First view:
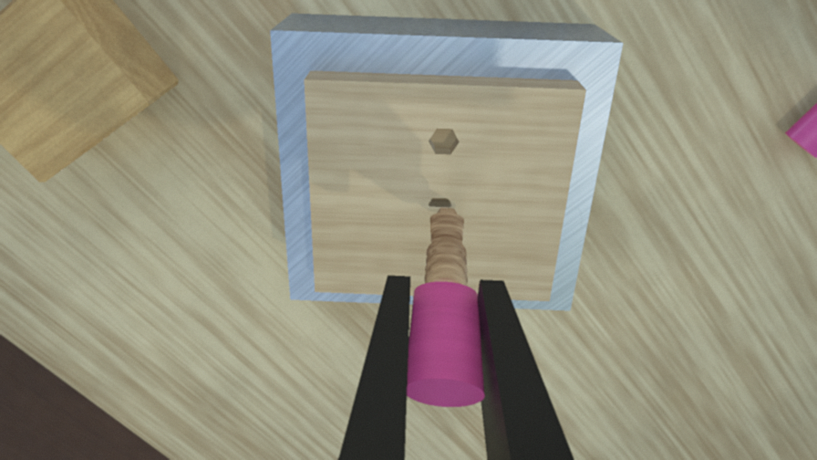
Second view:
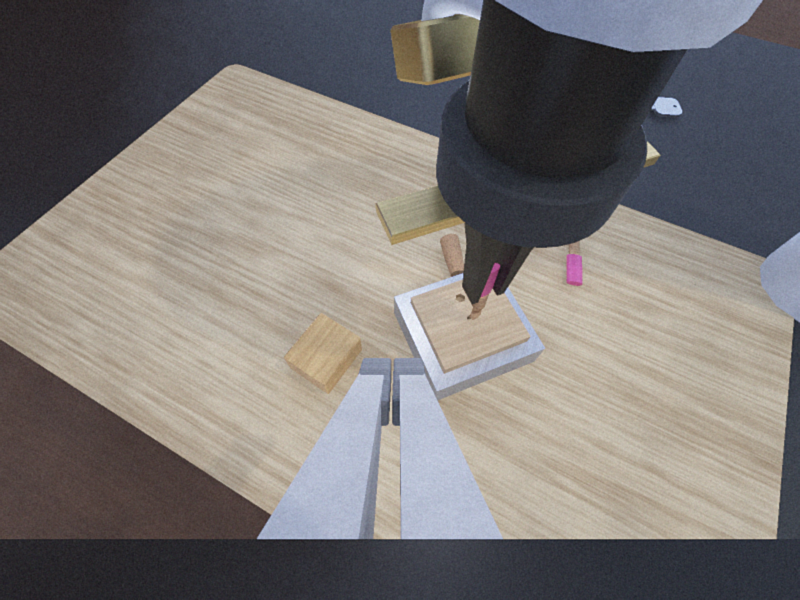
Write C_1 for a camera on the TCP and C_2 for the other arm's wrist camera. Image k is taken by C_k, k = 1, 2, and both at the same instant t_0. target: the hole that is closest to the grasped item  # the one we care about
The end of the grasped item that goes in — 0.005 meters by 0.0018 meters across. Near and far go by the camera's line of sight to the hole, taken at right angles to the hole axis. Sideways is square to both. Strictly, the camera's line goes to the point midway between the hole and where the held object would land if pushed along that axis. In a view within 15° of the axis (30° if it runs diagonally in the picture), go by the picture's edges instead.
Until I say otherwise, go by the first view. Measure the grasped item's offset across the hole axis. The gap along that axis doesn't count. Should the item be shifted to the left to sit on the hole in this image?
Yes

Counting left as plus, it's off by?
-1.7 mm

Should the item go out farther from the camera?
No

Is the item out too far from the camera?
Yes

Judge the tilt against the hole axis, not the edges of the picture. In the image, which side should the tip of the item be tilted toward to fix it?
Left
